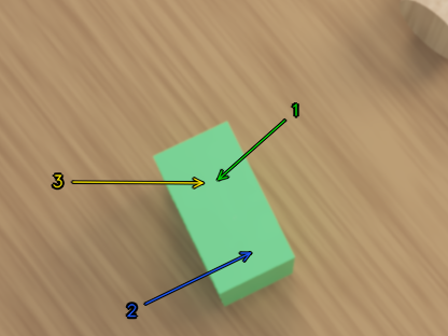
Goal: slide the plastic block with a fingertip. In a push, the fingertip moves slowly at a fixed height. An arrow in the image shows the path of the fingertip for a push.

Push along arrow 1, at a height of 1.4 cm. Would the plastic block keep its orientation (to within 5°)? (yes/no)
no
